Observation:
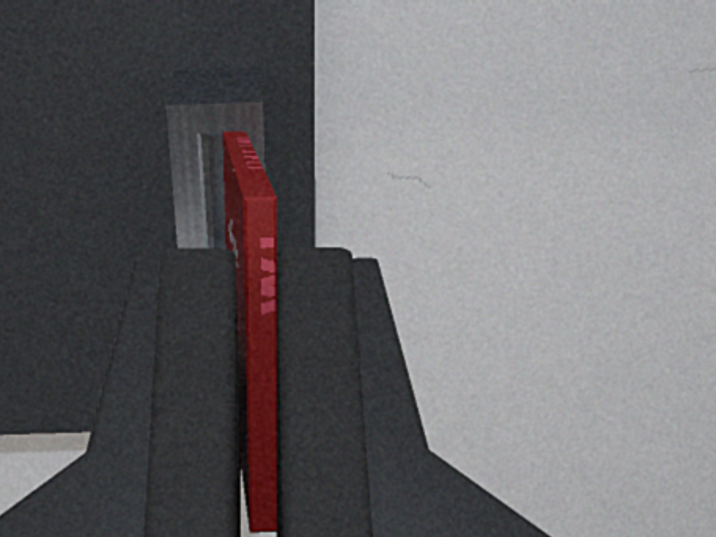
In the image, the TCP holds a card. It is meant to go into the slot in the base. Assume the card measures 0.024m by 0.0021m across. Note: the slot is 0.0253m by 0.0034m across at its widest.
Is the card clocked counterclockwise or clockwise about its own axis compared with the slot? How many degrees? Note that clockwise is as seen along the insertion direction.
clockwise, 2°
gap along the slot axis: 19.4 mm
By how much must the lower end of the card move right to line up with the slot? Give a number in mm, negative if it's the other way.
-1.6
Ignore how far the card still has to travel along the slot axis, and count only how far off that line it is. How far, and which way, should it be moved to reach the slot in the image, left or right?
1.6 mm left
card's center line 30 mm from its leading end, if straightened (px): (231, 439)
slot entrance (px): (222, 241)
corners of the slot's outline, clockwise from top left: (200, 136), (231, 135), (241, 336), (213, 337)
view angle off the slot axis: 24°
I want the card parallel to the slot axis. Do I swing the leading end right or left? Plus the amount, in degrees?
right, 3°
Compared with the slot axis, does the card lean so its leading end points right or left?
left
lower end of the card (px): (236, 258)
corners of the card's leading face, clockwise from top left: (222, 131), (245, 130), (249, 374), (228, 375)
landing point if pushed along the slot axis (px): (238, 183)
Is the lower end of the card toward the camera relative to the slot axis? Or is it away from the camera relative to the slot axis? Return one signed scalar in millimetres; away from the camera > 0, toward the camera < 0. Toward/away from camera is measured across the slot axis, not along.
-7.2
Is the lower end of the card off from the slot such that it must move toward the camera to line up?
no
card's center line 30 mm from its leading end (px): (260, 366)
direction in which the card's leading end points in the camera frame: [-0.08, -0.36, 0.93]
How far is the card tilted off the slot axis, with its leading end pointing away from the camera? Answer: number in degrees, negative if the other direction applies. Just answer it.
+11
